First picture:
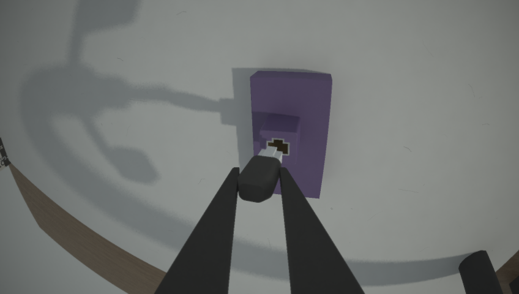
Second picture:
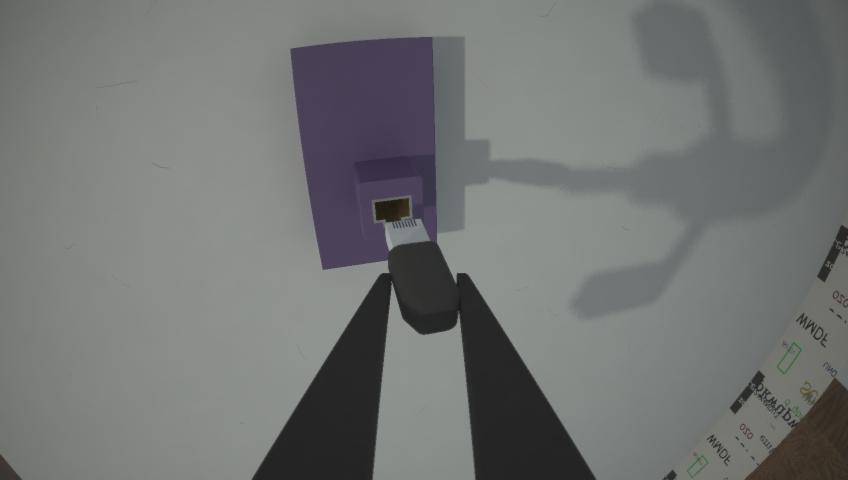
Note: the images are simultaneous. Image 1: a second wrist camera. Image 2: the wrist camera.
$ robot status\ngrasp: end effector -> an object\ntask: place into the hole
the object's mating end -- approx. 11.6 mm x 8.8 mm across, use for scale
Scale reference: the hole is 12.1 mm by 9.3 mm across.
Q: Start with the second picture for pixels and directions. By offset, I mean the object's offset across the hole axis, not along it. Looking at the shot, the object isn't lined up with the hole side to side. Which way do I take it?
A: Left
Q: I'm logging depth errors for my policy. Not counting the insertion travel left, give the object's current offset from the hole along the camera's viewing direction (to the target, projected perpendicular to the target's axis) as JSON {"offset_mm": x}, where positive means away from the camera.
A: {"offset_mm": 2.1}
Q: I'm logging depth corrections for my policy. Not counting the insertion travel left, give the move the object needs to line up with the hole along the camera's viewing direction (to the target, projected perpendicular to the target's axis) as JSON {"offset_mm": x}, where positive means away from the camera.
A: {"offset_mm": -2.1}
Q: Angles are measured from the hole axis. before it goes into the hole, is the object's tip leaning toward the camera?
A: yes
